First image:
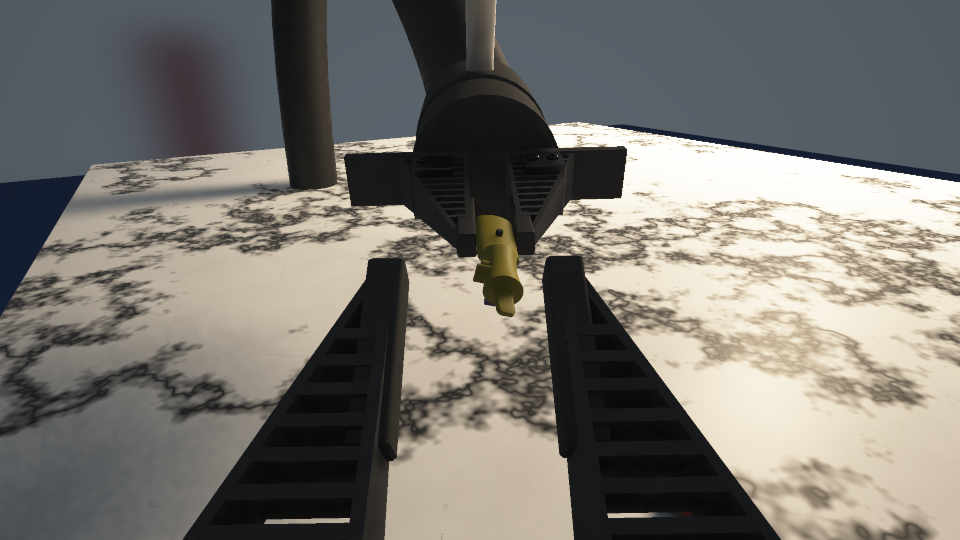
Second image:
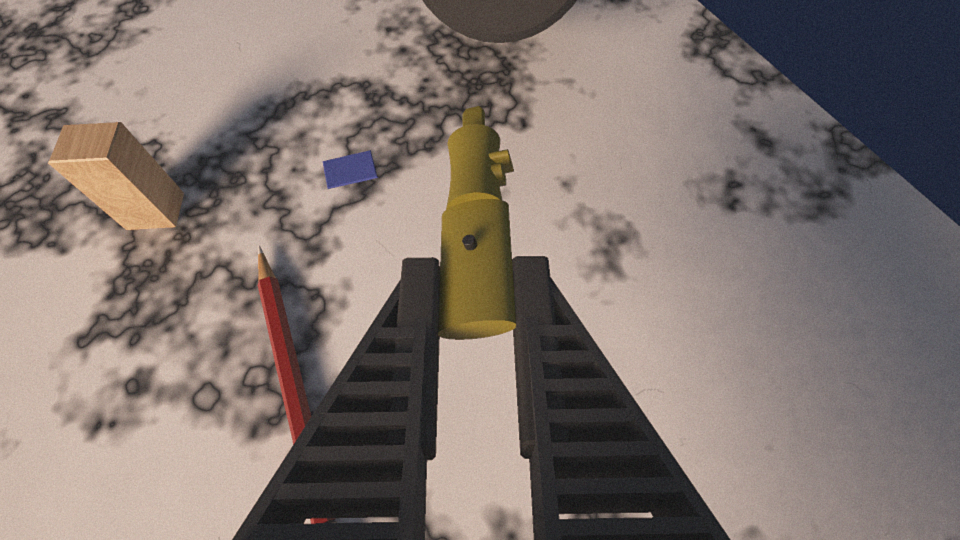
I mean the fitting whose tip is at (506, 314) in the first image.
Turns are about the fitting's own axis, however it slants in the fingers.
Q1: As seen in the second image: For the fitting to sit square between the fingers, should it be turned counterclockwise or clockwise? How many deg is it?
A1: Clockwise, 15°

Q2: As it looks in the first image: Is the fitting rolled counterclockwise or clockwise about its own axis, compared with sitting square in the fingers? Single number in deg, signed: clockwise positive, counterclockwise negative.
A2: 15

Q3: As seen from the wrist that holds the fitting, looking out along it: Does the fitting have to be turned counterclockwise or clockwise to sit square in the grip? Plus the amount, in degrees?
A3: Clockwise, 15°

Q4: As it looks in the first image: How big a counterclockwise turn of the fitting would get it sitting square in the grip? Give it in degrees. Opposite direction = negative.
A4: 15
